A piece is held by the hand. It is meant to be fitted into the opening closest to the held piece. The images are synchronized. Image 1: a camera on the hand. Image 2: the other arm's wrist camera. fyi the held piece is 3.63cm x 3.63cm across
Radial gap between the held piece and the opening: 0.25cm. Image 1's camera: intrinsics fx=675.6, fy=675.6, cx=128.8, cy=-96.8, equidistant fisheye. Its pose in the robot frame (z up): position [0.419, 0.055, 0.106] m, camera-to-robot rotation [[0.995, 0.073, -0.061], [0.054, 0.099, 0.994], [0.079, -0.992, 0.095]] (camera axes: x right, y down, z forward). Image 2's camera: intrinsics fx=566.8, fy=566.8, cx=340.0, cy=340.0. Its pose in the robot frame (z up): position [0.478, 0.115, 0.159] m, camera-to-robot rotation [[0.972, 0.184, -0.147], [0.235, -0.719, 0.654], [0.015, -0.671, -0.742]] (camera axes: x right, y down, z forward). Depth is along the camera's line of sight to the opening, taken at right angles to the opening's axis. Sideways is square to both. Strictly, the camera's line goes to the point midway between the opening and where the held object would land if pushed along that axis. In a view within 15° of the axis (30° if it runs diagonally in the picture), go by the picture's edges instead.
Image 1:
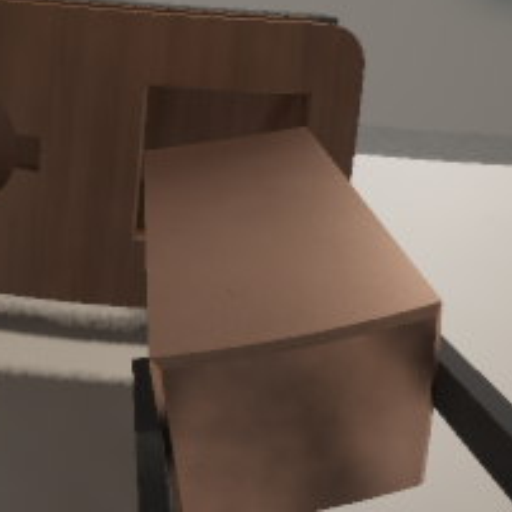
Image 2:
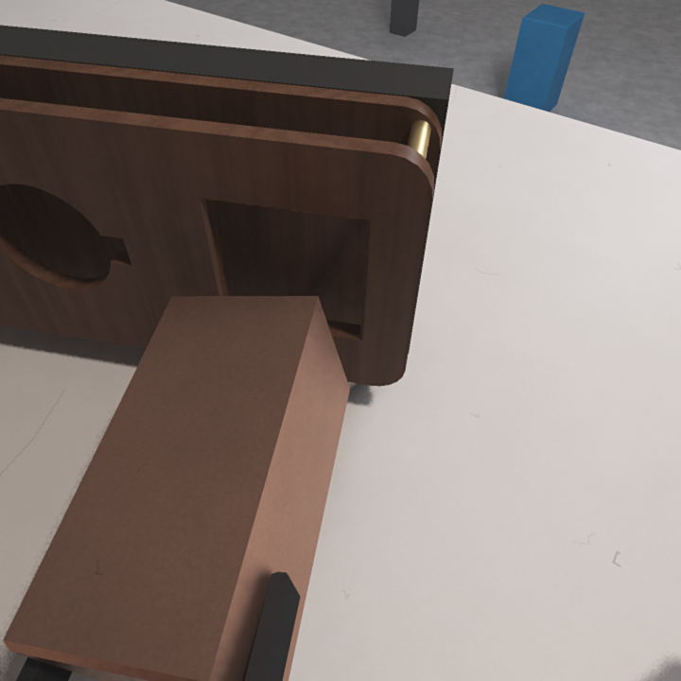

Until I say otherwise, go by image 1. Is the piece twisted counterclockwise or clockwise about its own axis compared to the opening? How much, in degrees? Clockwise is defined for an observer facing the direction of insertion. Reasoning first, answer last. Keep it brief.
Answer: Across its tip, its midline runs from x=158, y=220 to x=304, y=197
Matched to the opening, that would run from x=157, y=206 to x=303, y=210
So it's rolled about 12° counterclockwise
So: counterclockwise, 12°
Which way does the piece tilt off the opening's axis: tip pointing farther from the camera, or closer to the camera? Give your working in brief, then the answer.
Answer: If it were straight, the piece would be seen about 22° from end-on
It's seen about 27° from end-on
Its tail end leans 27 - 22 = 5° farther from the camera, so its tip points closer to the camera
So: closer
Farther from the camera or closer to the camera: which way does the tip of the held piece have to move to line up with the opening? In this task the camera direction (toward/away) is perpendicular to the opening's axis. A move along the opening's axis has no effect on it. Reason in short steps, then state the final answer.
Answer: Image 1: tip at x=232, y=209, opening at x=221, y=168
Image 2: tip at x=267, y=341, opening at x=288, y=275
Let g be the gap along the axis, d the offset away from image 1's camera, and s the offset to the right in image 1
s ≈ -1.5 mm
In image 1 it looks 9.9 mm out along the axis: 0.32 g + 0.95 d + 0.01 s = 9.9
In image 2 it looks 17.4 mm out along the axis: 0.7 g + 0.5 d - 0.51 s = 17.4
Solving: g = 21.5 mm, d = 3.2 mm
So: closer
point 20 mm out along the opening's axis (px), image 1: x=232, y=193
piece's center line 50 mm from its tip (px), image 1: x=271, y=334
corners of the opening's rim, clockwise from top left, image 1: x=148, y=86, x=307, y=94, x=289, y=242, x=135, y=236
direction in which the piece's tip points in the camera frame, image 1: [0.01, 0.01, 1.00]
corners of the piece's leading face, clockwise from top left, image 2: x=180, y=296, x=315, y=295, x=345, y=382, x=230, y=377
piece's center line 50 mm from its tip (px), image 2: x=202, y=537
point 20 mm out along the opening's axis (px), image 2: x=267, y=327
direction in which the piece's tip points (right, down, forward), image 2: [0.19, -0.78, 0.59]
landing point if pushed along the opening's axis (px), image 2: x=289, y=285
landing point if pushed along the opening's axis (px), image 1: x=220, y=181
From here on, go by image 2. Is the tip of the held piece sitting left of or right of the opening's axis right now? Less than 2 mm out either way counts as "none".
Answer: none
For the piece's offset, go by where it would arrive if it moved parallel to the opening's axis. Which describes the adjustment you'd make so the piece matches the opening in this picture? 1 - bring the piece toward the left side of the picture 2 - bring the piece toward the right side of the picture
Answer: 1
